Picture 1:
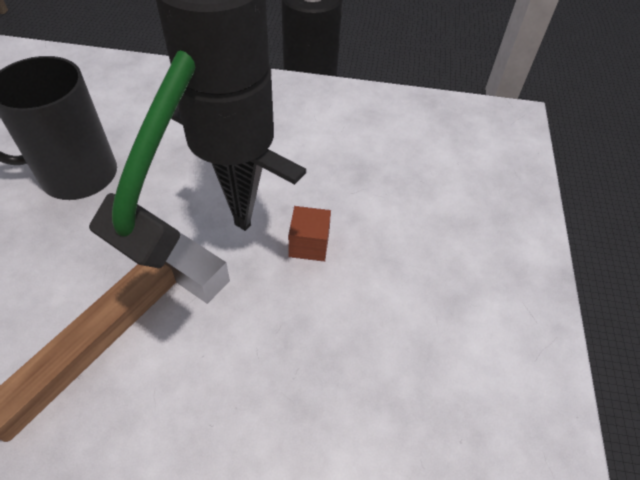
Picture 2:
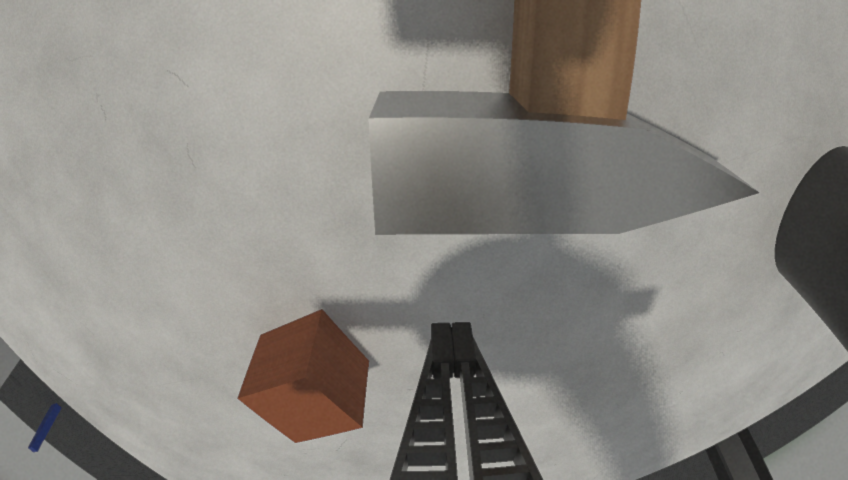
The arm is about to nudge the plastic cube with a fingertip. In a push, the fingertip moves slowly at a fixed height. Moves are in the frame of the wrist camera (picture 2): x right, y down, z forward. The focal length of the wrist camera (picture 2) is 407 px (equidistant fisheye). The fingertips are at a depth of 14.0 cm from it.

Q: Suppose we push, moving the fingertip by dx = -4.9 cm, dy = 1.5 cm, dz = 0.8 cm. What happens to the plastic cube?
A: It slides, and turns counterclockwise by about 20° (seen from above).

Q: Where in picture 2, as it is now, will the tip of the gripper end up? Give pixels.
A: (320, 362)

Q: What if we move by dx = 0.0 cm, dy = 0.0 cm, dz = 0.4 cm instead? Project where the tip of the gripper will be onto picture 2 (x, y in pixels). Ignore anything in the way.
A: (449, 328)

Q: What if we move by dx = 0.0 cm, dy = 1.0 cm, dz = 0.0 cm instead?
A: (450, 359)
